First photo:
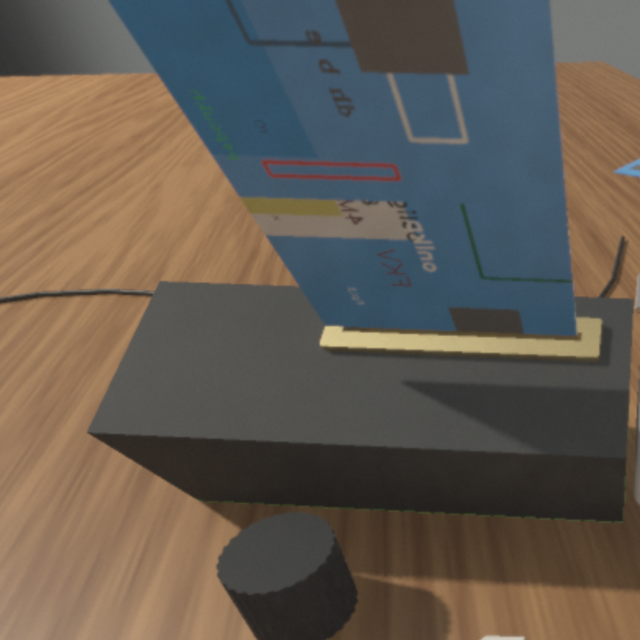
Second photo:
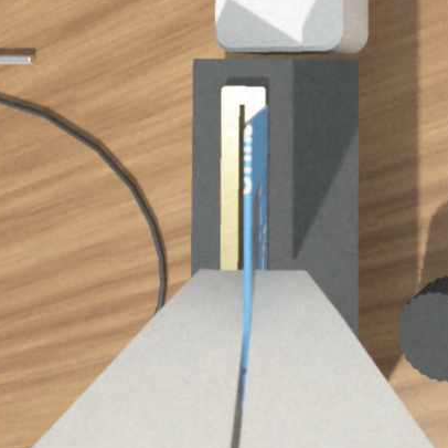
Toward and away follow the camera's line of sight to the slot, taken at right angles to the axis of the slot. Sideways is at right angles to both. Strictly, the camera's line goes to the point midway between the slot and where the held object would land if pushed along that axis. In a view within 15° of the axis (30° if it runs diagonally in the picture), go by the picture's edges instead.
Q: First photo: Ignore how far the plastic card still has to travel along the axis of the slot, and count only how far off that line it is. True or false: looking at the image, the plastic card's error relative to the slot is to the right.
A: False

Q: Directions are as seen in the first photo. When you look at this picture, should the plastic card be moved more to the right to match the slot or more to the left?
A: right

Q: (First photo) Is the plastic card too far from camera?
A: No
